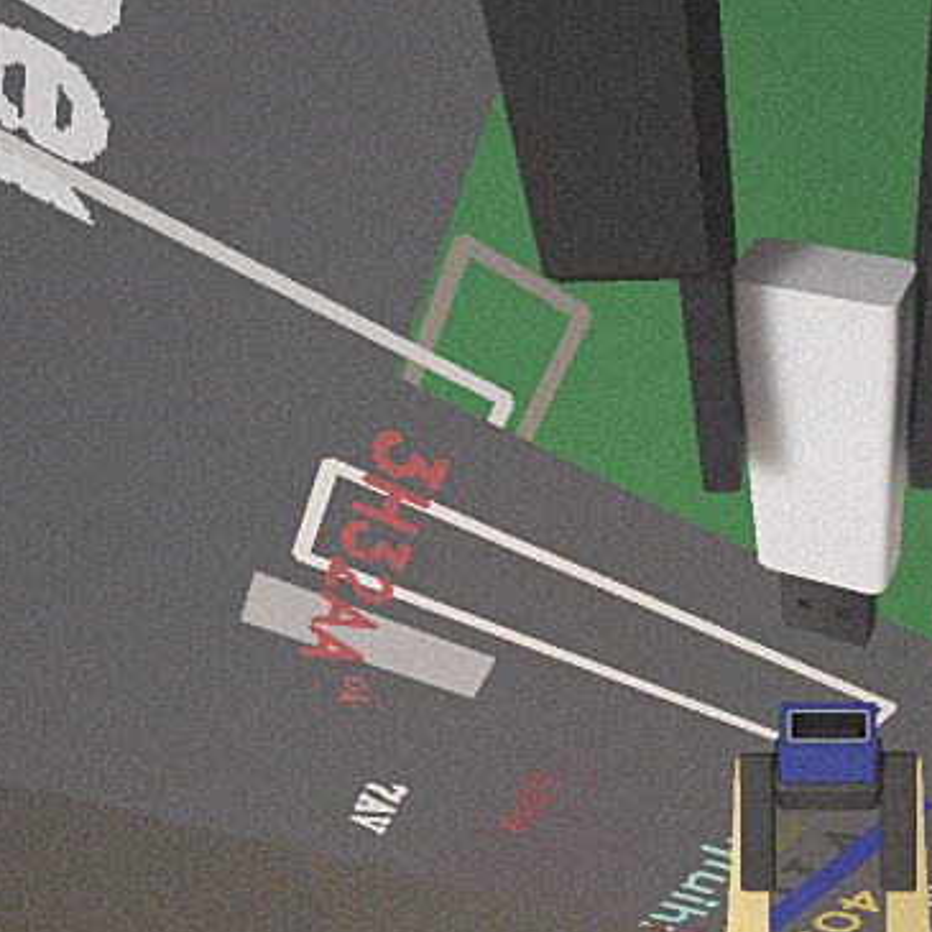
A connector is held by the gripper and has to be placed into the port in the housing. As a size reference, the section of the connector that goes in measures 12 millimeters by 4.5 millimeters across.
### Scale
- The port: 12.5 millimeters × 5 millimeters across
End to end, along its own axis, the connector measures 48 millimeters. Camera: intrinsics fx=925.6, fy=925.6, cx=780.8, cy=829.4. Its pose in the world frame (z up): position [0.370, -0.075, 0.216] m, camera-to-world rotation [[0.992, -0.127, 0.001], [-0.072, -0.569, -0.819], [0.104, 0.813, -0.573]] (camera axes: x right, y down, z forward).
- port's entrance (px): [828, 725]
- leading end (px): [829, 625]
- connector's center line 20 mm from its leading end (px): [827, 511]
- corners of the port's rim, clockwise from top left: [790, 712], [866, 711], [866, 739], [789, 739]
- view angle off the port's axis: 27.2 degrees
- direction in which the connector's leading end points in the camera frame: [0.06, 0.48, 0.88]
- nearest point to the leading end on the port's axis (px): [828, 634]
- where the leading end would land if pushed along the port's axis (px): [829, 717]
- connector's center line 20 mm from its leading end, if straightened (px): [830, 529]
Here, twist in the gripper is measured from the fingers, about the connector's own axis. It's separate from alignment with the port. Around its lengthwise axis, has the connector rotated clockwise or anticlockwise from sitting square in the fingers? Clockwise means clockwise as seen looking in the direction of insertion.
clockwise
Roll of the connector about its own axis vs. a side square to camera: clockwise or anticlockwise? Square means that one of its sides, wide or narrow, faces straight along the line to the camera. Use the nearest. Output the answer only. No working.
clockwise
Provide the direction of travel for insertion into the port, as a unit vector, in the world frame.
[0.00, -0.97, -0.24]
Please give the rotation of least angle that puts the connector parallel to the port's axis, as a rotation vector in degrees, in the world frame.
[8, 0, 0]
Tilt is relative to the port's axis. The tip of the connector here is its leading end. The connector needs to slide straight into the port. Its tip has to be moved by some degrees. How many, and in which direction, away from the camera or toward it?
7.7 degrees, away from the camera.
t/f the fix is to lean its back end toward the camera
true
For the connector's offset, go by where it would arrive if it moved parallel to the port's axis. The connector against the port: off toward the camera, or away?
away
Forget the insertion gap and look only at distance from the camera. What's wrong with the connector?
Too far from the camera.
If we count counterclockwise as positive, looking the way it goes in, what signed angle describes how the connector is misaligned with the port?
-20.3°
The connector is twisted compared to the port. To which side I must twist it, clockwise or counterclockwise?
Counterclockwise
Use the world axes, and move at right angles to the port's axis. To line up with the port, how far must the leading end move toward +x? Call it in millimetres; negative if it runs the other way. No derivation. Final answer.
-0.3
